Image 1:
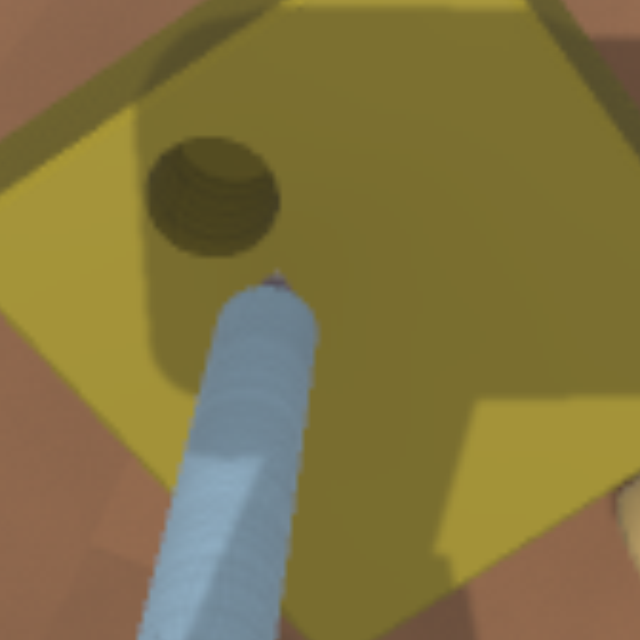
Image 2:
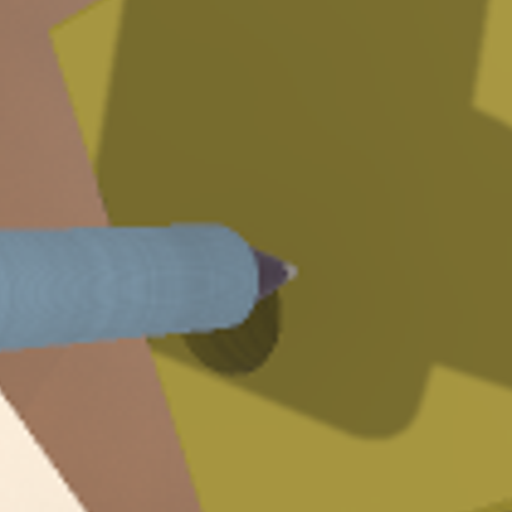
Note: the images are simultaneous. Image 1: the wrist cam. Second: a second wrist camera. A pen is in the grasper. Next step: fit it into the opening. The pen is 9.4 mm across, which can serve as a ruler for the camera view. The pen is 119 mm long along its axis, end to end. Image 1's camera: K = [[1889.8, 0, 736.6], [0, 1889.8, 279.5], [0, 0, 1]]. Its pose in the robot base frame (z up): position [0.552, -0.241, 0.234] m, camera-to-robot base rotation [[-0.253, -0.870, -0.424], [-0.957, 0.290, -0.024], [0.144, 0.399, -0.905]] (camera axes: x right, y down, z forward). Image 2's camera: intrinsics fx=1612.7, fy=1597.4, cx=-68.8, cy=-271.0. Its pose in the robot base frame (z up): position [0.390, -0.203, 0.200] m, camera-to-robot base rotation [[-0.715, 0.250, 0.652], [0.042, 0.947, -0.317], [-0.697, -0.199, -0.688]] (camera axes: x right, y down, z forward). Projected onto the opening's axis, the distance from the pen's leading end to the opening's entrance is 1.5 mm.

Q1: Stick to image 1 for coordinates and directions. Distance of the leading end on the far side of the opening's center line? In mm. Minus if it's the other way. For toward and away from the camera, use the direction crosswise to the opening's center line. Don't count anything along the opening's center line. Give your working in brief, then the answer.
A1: Image 1: leading end at (277, 275), opening at (212, 198)
Image 2: leading end at (293, 271), opening at (226, 308)
Let g be the gap along the axis, d the offset away from image 1's camera, and s the offset to the right in image 1
s ≈ 8.0 mm
In image 1 it looks 5.7 mm out along the axis: 0.38 g + 0.93 d - 0.05 s = 5.7
In image 2 it looks -7.0 mm out along the axis: 0.57 g - 0.67 d - 0.48 s = -7.0
Solving: g = 1.5 mm, d = 6.0 mm
Final answer: 6.0
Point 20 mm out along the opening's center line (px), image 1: (188, 277)
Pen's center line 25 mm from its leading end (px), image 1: (256, 386)
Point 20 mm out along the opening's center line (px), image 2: (106, 318)
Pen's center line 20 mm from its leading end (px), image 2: (174, 278)
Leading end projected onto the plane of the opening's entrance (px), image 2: (301, 270)
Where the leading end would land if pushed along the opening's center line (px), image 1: (278, 269)
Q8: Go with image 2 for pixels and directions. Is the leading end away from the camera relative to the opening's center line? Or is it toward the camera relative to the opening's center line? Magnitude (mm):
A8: 9.5 mm toward
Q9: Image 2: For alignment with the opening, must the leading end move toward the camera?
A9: No
